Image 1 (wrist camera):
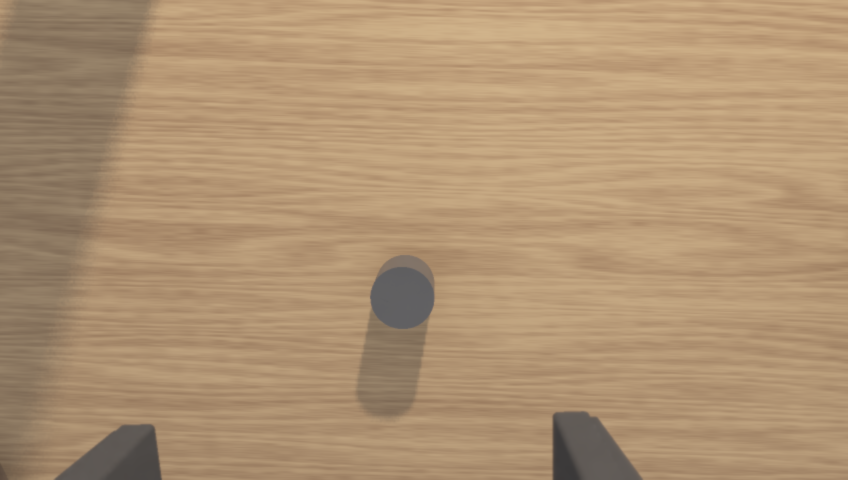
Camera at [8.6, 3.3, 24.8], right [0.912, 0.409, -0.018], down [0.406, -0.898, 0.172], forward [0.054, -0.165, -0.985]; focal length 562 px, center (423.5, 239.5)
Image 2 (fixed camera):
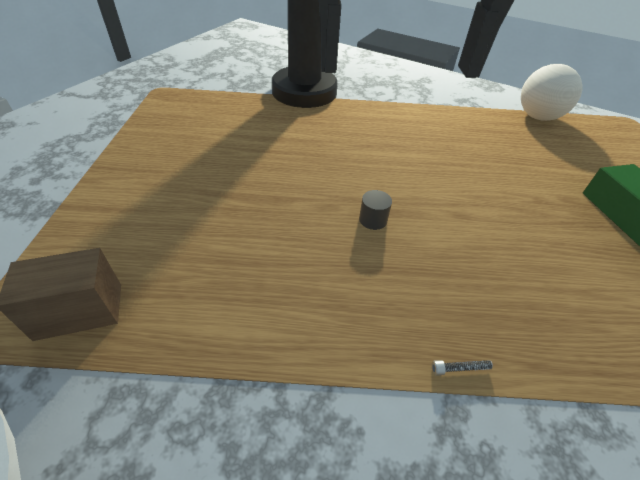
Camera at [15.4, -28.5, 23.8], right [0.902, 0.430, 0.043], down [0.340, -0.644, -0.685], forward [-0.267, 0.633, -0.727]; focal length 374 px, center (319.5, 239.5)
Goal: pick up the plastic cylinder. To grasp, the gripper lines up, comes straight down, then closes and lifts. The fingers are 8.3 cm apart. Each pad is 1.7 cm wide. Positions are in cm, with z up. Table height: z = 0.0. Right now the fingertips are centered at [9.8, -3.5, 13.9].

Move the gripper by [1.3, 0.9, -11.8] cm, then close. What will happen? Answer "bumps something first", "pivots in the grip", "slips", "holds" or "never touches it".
holds

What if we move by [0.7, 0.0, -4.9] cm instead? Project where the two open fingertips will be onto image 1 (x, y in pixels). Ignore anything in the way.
[261, 381] and [538, 372]
